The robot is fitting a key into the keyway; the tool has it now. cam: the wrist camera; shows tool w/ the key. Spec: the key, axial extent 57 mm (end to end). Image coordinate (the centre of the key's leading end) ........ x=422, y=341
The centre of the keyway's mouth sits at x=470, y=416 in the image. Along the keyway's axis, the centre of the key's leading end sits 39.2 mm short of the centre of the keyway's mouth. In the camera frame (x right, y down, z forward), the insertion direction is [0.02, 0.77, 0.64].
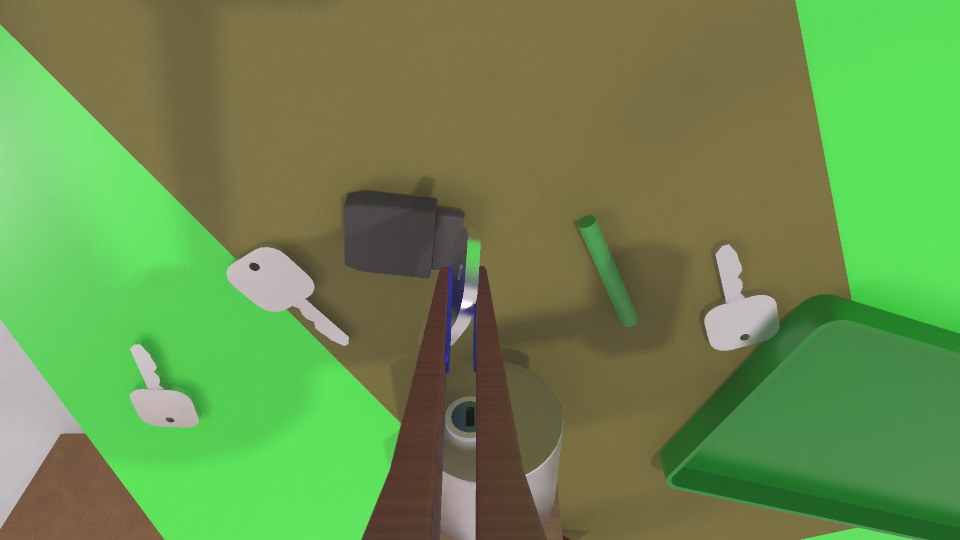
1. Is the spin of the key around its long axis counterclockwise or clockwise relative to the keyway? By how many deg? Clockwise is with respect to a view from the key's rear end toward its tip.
counterclockwise, 1°

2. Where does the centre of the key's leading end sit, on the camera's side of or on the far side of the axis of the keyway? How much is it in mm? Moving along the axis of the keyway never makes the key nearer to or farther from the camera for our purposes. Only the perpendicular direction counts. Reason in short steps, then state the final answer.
Tip at x=422, y=341, keyway at x=470, y=416
Gap along the axis ≈ 39.2 mm
Pushed straight in, it lands at x=430, y=415
Its miss has a component of 5.2 px away from the camera
Scale that way ≈ 2.22 px/mm
Offset = 5.2 / 2.22 = 2.3 mm
Answer: far side, 2.3 mm

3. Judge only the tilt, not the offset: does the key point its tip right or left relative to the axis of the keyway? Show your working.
Tip at x=422, y=341
50 mm back along its center line: x=465, y=275
If it were straight, that would be at x=407, y=215
The difference has a component of 52.6 px right
At about 3.74 px/mm, that's 52.6 / 3.74 = 14.1 mm
Its rear end leans asin(14.1 / 50) = 16° that way, so its tip points left
Answer: left

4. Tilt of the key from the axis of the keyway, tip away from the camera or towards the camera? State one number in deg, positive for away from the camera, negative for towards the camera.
24

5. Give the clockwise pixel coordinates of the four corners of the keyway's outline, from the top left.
x=466, y=407, x=474, y=406, x=474, y=426, x=465, y=426

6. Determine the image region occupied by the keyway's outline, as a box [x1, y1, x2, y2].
[465, 406, 474, 426]

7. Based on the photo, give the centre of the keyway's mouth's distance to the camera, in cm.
23.0 cm
